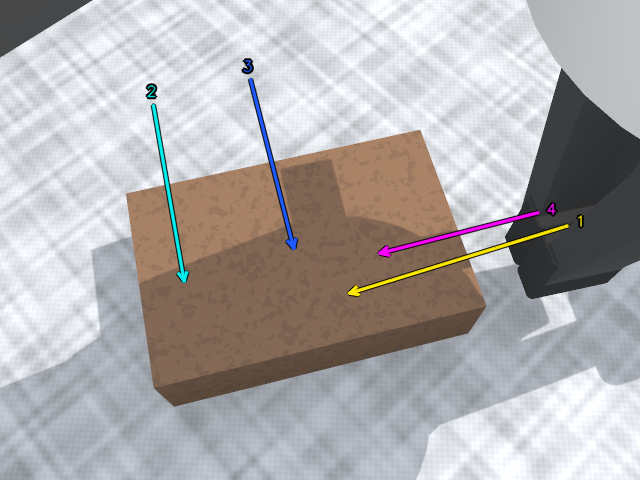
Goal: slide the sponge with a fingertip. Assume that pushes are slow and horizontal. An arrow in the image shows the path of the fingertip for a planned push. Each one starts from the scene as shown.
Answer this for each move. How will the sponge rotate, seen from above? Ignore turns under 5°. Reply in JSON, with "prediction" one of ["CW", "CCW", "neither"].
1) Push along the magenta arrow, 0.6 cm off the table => {"prediction": "neither"}
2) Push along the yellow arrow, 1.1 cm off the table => {"prediction": "CW"}
